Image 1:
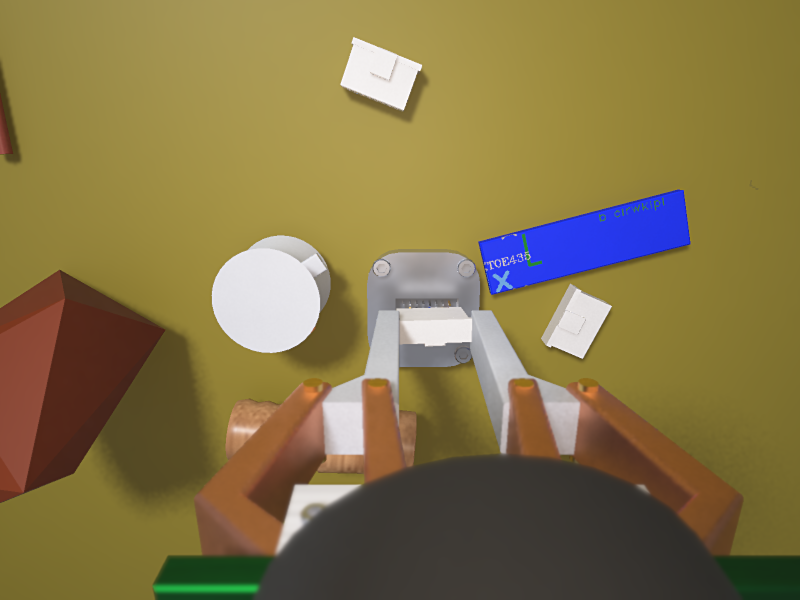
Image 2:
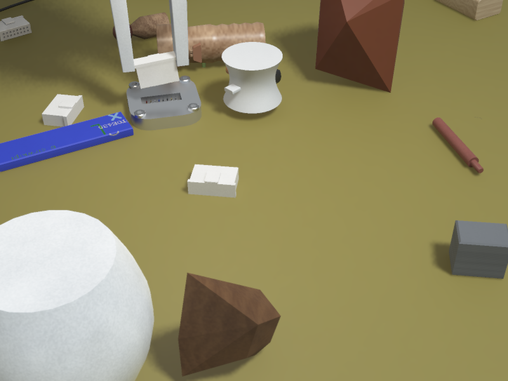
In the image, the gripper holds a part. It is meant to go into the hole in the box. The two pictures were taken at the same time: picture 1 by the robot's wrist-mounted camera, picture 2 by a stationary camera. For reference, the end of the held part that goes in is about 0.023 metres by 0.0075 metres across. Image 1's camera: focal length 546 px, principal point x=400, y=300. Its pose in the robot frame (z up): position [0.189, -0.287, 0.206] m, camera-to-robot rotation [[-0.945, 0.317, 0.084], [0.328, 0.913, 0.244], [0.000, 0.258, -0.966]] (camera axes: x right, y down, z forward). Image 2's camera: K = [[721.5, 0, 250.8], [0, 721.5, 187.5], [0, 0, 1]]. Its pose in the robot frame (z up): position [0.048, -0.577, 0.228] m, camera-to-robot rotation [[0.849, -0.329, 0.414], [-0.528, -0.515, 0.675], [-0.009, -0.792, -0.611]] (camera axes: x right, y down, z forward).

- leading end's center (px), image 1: x=428, y=317
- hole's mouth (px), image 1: x=426, y=309
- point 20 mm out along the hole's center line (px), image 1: x=429, y=325
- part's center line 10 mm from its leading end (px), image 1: x=432, y=326
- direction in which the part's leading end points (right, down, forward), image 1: [-0.10, -0.26, 0.96]
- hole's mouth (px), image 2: x=161, y=98
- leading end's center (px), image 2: x=159, y=82
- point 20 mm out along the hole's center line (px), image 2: x=158, y=68
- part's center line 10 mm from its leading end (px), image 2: x=156, y=67
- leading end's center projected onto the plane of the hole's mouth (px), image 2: x=161, y=98
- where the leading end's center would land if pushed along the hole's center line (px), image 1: x=426, y=309
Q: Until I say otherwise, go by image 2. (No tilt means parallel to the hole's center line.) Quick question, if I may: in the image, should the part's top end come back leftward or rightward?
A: It should come back 6° rightward.
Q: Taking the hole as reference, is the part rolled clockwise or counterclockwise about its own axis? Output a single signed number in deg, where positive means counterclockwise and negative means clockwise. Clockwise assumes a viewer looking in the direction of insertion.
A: 0
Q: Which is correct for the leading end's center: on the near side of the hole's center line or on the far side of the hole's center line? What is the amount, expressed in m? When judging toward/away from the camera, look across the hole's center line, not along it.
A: 0.0000 m
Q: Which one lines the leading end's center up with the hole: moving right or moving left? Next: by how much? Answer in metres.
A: 0.0000 m
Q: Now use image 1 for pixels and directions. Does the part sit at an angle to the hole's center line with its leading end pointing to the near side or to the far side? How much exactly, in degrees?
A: 1 degree to the near side
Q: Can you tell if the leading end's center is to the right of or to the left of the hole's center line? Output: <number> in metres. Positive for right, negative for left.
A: 0.0000
